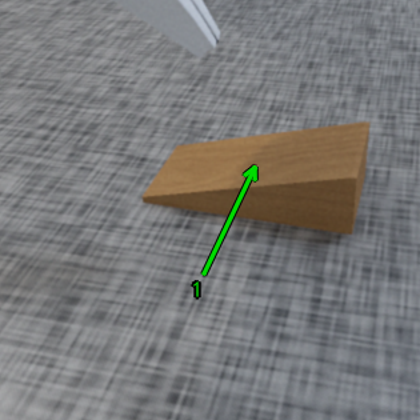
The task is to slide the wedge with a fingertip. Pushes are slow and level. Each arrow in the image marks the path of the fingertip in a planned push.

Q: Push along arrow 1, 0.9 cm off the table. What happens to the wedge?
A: It slides, and turns clockwise by about 35° (seen from above).
